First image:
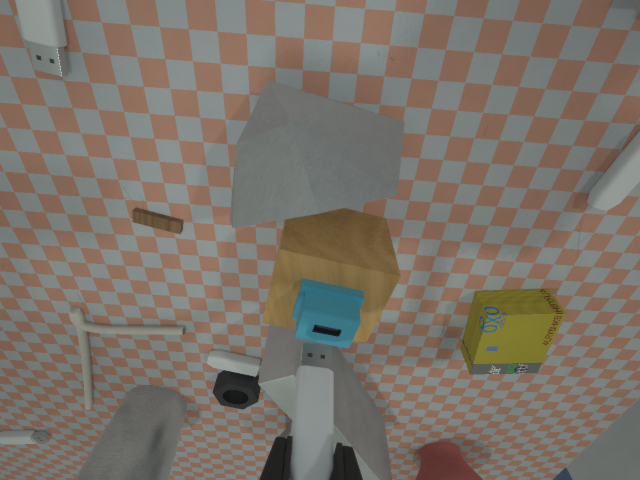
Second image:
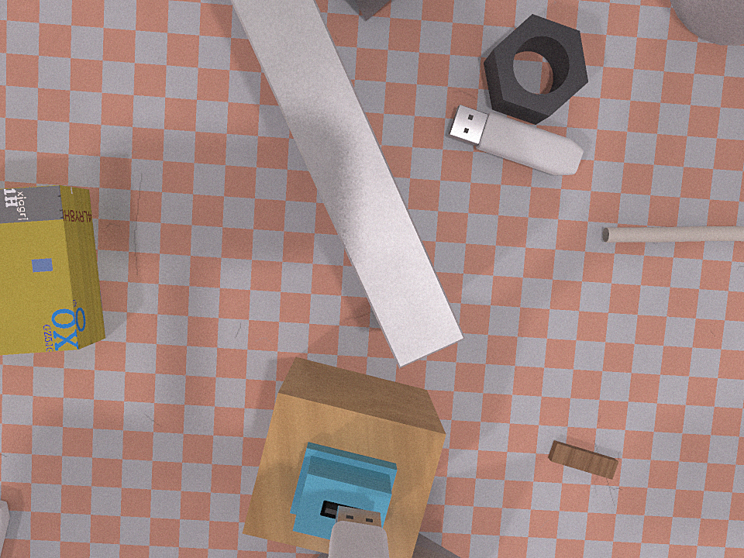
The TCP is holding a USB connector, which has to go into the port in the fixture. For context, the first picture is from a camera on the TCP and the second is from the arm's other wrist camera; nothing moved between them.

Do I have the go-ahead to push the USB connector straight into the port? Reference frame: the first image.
No. Turn the USB connector 4 degrees clockwise, as seen from its tail end. Shift the USB connector 5 mm to the right and 3 mm nearer to the camera. Then slide it straight in.
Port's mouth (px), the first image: (326, 330)
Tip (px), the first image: (316, 347)
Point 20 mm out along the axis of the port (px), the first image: (326, 371)
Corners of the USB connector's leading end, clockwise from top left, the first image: (302, 342), (330, 346), (328, 352), (301, 348)
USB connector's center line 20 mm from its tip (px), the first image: (313, 392)
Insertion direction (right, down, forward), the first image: [0.02, -0.57, 0.82]
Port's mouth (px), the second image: (342, 512)
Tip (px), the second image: (357, 516)
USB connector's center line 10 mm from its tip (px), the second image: (358, 535)
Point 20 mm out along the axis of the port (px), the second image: (339, 552)
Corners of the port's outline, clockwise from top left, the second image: (323, 499), (364, 509), (360, 525), (319, 515)
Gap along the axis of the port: 7 mm
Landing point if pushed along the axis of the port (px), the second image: (357, 504)
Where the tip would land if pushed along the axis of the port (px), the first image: (316, 334)

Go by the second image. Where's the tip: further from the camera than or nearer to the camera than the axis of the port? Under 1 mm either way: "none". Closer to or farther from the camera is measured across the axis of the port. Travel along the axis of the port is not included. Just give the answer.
Nearer

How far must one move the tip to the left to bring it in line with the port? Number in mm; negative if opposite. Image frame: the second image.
4

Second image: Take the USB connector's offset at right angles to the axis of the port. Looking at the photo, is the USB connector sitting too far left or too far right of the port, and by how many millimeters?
Too far right, 4 mm
